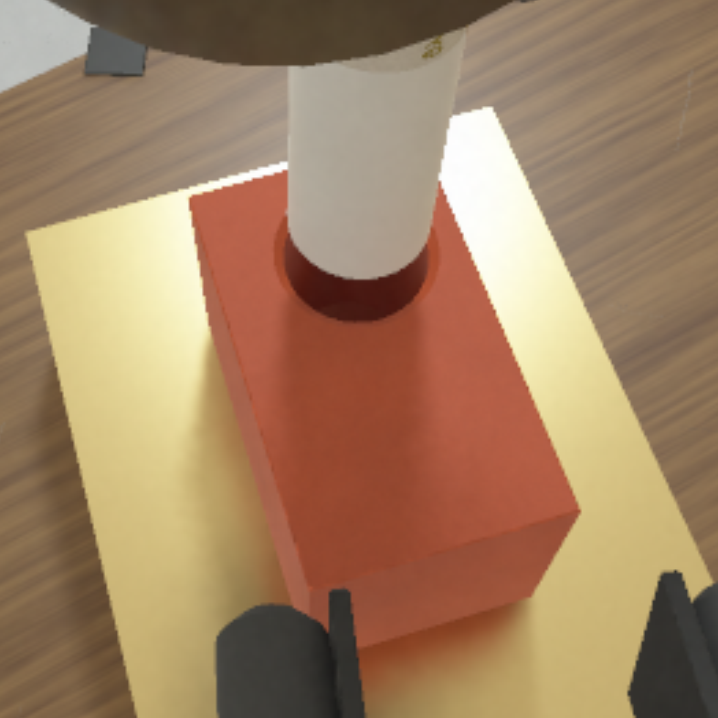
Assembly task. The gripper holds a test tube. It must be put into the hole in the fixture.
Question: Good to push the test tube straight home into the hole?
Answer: Not yet. Tilt the test tube's top 4 degrees towards the camera, pivoting on its leading end. Shift the test tube 2.4 mm away from the camera. Then slide it straight in.
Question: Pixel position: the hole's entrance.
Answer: (356, 251)
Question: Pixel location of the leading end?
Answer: (358, 219)
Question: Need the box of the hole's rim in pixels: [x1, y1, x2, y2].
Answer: [283, 188, 429, 318]
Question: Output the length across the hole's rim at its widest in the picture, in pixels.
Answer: 147
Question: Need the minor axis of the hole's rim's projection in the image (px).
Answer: 129
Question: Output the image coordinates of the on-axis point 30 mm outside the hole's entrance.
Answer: (360, 176)
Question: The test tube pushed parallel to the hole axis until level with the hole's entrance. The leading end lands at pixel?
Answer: (355, 262)
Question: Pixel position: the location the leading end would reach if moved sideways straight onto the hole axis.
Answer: (358, 208)
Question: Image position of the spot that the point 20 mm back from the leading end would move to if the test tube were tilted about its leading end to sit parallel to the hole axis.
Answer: (361, 165)
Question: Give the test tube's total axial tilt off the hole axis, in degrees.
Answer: 4
